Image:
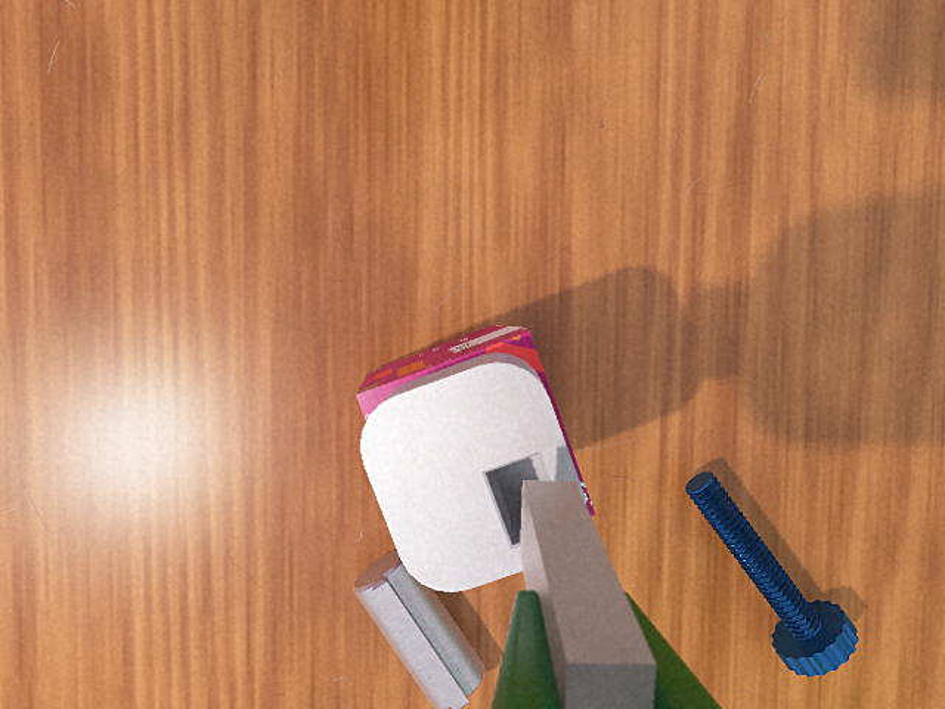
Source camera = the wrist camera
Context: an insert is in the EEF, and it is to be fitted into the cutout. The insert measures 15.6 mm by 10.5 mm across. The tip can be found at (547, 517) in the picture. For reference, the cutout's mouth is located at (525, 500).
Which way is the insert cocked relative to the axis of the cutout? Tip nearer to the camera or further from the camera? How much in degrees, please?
Nearer, 5°
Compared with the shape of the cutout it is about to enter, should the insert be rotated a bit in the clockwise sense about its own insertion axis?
No
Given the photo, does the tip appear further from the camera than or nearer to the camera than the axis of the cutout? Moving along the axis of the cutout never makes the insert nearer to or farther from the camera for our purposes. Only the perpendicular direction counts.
Nearer
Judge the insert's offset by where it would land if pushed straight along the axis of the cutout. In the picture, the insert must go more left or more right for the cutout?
More left
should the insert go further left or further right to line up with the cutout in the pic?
further left
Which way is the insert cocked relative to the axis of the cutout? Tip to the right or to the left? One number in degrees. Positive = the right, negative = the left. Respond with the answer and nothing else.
-2
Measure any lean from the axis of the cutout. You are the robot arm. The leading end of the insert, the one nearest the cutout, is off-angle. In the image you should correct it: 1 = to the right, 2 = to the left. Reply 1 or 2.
1
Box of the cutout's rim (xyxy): [485, 454, 565, 546]
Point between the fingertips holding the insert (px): (570, 607)
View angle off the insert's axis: 24°
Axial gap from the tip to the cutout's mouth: 16 mm
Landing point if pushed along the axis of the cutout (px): (542, 493)
